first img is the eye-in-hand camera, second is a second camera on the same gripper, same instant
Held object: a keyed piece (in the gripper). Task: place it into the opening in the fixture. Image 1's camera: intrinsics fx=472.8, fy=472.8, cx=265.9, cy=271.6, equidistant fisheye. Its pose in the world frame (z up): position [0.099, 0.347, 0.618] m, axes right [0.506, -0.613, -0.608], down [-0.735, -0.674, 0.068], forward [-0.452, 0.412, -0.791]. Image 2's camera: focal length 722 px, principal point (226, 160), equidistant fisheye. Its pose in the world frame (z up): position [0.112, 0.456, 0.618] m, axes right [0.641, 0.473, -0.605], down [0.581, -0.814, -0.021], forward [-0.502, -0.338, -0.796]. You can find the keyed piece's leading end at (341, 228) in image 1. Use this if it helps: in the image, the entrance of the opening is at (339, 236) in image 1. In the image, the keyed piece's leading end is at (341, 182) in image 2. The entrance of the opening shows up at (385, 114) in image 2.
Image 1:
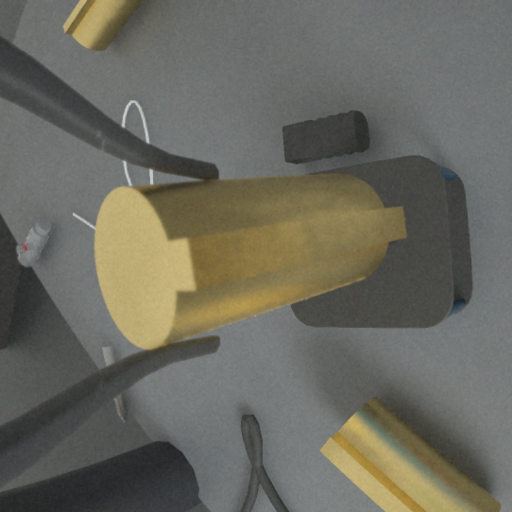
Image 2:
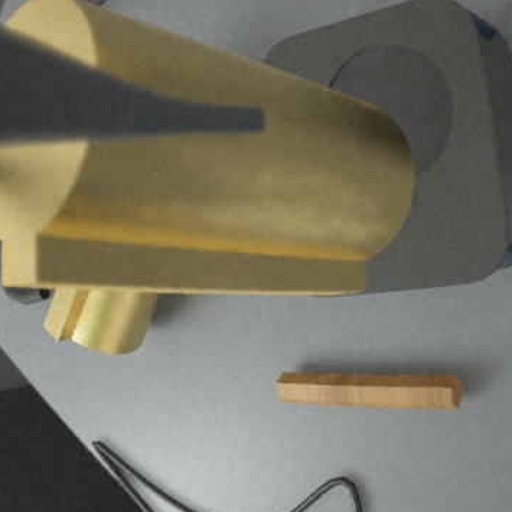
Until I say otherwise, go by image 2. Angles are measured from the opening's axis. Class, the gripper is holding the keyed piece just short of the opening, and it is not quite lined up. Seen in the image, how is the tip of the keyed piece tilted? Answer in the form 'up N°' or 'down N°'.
down 7°
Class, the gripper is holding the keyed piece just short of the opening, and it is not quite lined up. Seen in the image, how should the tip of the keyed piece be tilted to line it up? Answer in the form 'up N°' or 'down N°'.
up 7°
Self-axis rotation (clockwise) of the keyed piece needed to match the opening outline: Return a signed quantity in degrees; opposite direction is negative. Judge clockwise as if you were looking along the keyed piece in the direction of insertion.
0
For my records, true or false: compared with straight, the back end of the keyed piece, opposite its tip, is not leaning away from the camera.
False
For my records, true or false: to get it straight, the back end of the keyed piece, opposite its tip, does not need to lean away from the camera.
True
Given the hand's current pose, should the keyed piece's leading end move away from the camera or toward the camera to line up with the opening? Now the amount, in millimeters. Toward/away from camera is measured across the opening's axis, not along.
5.8 mm away
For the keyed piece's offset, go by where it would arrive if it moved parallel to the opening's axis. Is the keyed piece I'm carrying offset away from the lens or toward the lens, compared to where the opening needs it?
It's offset toward the lens.
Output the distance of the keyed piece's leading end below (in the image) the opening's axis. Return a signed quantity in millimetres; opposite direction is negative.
+18.0
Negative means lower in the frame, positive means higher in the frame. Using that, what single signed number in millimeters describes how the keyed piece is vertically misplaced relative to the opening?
-18.0 mm
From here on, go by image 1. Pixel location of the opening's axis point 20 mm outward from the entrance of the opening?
(315, 236)
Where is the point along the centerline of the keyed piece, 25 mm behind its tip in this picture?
(295, 237)
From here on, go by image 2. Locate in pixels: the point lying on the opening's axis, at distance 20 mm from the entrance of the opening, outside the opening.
(351, 108)
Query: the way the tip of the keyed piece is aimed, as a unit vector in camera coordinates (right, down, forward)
[0.69, 0.15, 0.71]
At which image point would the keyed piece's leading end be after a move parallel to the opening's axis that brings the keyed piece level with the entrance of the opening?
(398, 182)
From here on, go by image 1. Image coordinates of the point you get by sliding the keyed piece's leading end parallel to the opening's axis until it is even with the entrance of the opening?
(379, 229)
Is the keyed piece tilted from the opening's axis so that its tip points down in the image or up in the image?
up
